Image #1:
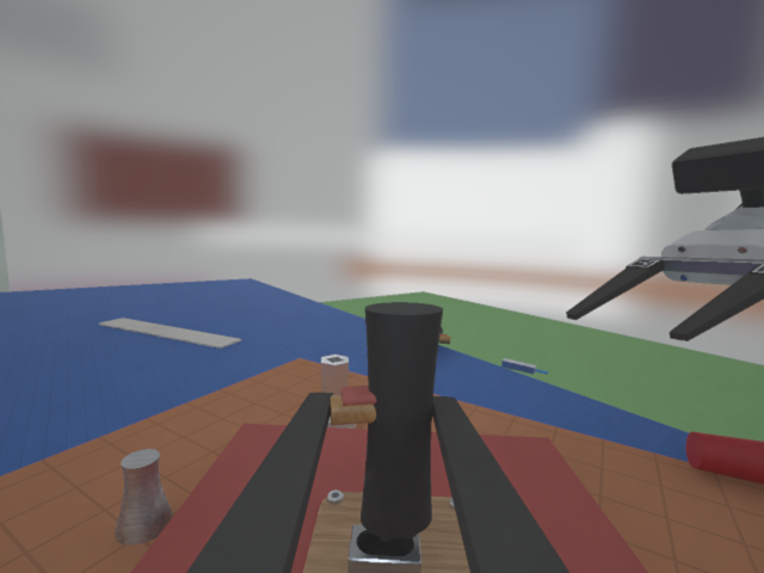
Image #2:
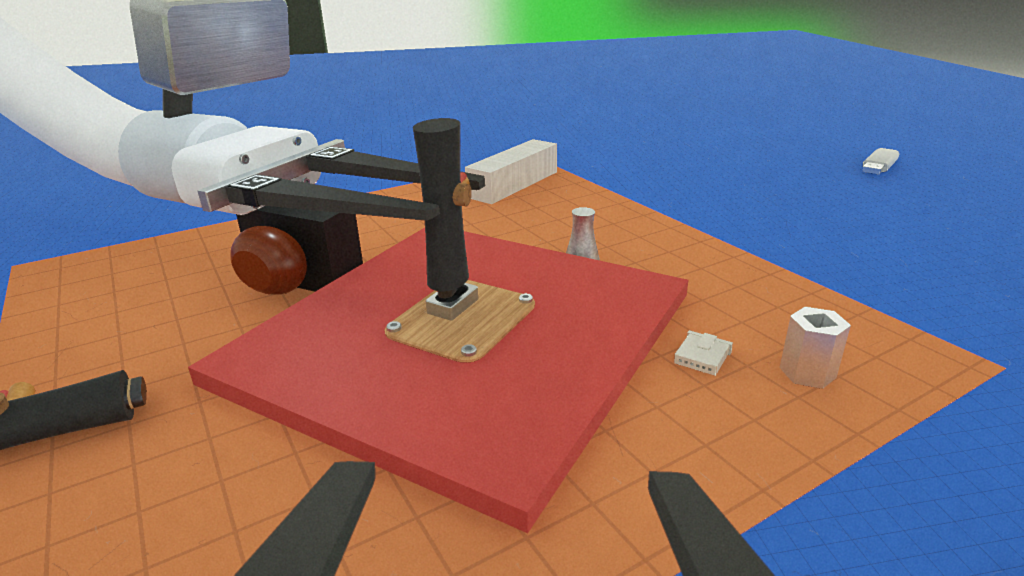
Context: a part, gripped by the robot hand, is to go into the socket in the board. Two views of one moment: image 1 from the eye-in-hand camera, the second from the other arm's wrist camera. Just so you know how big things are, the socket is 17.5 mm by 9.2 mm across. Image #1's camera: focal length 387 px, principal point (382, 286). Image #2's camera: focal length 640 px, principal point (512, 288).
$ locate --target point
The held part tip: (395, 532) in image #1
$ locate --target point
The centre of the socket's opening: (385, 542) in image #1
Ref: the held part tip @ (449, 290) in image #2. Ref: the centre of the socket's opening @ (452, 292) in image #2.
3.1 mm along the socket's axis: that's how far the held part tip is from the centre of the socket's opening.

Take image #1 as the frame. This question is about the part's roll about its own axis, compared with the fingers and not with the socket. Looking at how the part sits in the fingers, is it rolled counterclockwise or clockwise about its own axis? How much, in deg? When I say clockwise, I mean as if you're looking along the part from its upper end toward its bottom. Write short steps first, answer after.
Across its bottom, its midline runs from (373, 534) to (417, 529)
Square in the fingers, that would run from (373, 531) to (417, 532)
So it's rolled about 11° counterclockwise
Answer: Counterclockwise, 11 deg
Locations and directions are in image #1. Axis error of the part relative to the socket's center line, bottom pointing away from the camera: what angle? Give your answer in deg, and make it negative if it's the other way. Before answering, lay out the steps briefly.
If it were straight, the part would be seen about 49° from end-on
It's seen about 49° from end-on
Its upper end leans 49 - 49 = 0°
Answer: 0
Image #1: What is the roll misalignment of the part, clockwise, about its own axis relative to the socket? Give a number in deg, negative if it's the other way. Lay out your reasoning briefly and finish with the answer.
Across its bottom, its midline runs from (373, 534) to (417, 529)
Matched to the socket, that would run from (373, 531) to (417, 533)
So it's rolled about 12° counterclockwise
Answer: -12
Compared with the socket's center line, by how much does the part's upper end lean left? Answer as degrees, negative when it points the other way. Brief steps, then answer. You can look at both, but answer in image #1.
Bottom at (395, 532)
50 mm back along its center line: (401, 387)
If it were straight, that would be at (402, 387)
The difference has a component of 1.4 px left
At about 3.26 px/mm, that's 1.4 / 3.26 = 0.4 mm
Its upper end leans asin(0.4 / 50) = 0° that way
Answer: 0
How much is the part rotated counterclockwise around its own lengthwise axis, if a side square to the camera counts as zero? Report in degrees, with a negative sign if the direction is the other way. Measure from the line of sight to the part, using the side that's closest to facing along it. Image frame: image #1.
14
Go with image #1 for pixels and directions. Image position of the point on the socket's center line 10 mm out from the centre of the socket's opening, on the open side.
(386, 514)
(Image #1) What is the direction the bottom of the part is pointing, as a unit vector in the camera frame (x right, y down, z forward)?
[-0.03, 0.99, 0.16]
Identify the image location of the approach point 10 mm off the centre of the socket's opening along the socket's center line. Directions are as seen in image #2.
(450, 273)
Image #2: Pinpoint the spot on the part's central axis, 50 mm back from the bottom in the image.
(441, 184)
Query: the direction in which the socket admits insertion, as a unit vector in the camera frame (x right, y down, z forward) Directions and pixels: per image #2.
[0.02, 0.88, 0.48]
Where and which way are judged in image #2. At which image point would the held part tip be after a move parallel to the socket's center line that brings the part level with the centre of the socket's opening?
(449, 296)
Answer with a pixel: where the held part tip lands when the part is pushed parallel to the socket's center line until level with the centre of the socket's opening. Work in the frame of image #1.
(395, 540)
